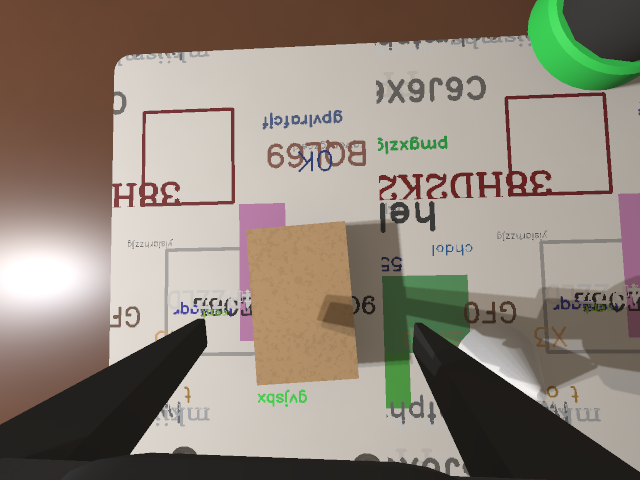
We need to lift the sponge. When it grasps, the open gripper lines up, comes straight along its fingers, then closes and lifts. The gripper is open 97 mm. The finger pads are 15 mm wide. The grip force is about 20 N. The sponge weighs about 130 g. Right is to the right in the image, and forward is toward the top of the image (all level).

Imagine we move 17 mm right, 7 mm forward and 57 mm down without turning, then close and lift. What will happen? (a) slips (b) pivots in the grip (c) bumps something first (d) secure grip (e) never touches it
c

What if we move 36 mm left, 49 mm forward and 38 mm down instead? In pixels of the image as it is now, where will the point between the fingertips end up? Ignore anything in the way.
[256, 235]

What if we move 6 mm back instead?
[308, 345]

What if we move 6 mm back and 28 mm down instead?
[312, 329]

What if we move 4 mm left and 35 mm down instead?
[306, 316]

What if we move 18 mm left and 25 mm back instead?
[269, 387]

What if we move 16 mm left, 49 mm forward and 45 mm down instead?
[290, 235]

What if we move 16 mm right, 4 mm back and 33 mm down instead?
[340, 324]

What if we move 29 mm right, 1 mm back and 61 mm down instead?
[357, 310]
